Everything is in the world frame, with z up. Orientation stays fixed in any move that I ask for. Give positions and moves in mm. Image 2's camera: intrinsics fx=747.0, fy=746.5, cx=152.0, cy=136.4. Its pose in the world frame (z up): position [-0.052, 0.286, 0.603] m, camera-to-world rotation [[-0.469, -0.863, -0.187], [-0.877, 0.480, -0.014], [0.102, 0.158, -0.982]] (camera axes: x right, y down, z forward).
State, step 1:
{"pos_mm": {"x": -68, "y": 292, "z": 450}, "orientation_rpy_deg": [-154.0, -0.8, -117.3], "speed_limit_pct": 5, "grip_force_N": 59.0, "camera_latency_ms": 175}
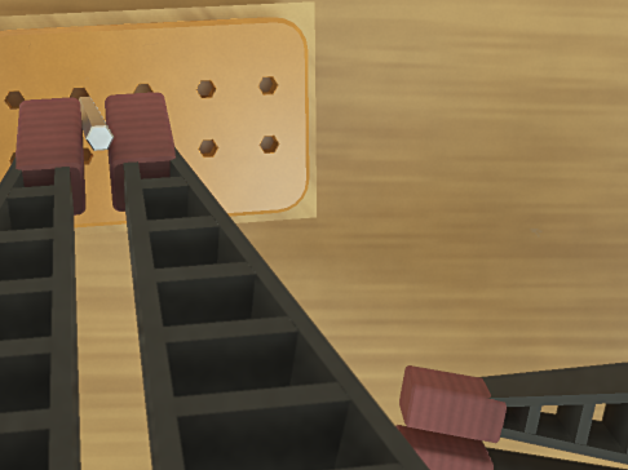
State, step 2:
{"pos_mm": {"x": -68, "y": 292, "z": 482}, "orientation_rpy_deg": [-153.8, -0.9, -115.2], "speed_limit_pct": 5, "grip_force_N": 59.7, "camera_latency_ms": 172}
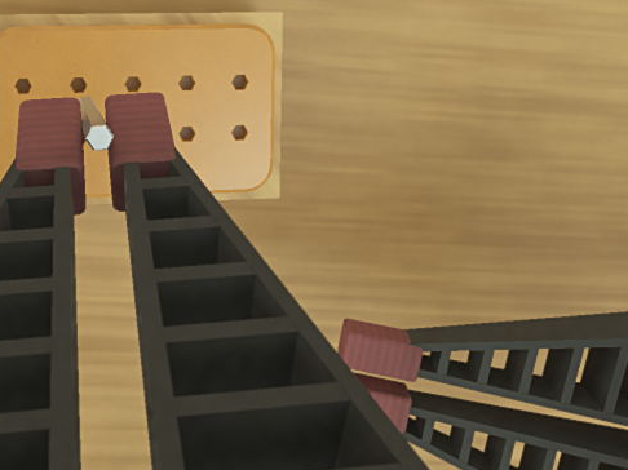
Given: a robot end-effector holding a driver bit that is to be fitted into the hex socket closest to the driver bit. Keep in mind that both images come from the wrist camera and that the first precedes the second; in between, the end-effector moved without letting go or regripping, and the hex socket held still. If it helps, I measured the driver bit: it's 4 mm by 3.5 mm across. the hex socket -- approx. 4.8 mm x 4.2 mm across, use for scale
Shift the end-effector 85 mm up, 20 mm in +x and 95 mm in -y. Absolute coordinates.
{"x": -48, "y": 197, "z": 567}
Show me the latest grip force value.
59.7 N
